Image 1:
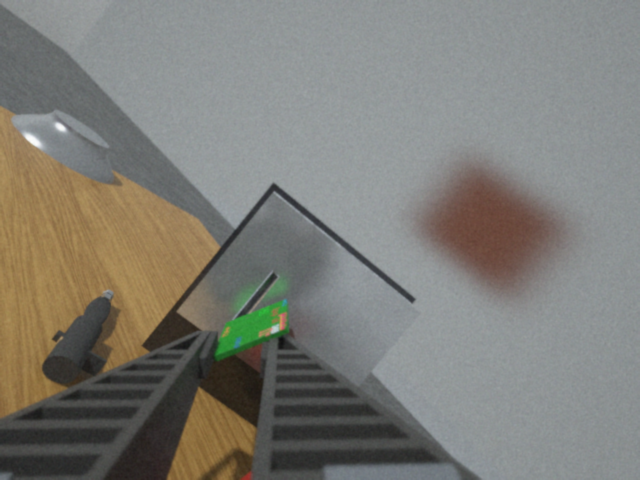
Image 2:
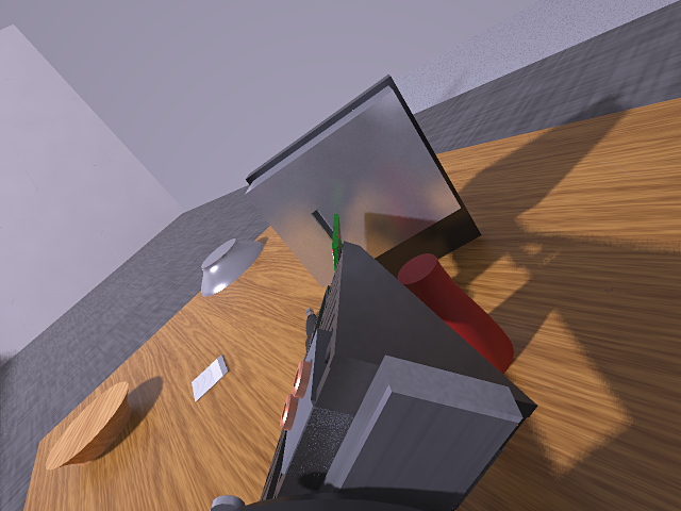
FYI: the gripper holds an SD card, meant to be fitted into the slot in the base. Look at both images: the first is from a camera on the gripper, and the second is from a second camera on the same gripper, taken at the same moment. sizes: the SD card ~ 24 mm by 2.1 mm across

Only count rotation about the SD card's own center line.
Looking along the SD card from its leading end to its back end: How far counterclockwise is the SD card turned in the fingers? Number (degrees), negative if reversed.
-23
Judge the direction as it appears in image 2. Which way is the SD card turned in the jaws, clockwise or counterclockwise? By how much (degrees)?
23 deg counterclockwise
